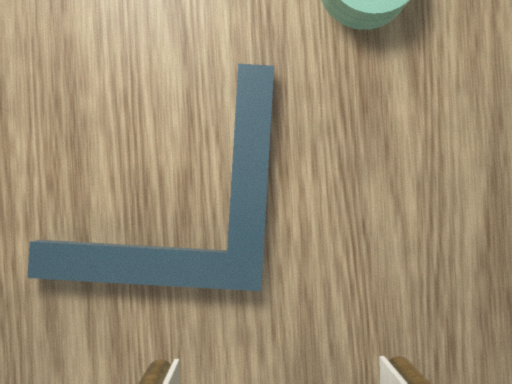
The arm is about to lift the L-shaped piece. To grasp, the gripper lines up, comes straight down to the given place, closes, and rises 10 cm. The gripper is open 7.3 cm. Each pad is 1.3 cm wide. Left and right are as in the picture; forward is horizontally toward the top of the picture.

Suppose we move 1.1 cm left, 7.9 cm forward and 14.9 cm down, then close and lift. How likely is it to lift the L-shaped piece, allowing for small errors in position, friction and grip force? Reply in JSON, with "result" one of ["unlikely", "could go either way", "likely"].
{"result": "likely"}
